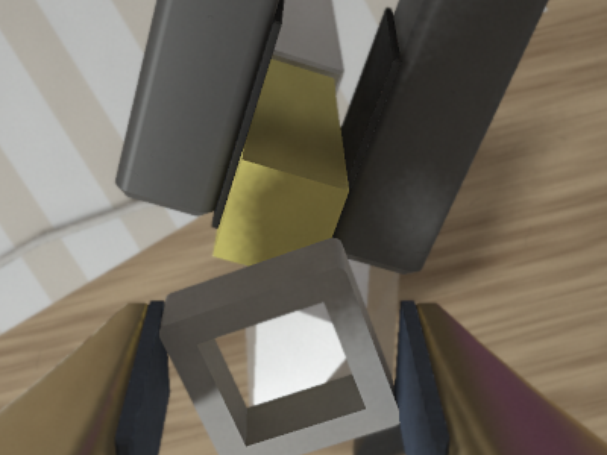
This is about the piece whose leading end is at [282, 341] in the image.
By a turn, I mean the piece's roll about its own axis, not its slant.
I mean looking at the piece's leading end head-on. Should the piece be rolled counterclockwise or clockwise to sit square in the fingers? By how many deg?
Counterclockwise, 20°
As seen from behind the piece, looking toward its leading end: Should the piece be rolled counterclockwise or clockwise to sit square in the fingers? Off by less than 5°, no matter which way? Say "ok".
Clockwise
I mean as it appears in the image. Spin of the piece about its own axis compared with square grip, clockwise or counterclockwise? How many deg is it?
Counterclockwise, 20°
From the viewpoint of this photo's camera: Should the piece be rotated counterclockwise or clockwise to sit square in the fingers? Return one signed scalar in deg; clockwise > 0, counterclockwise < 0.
20
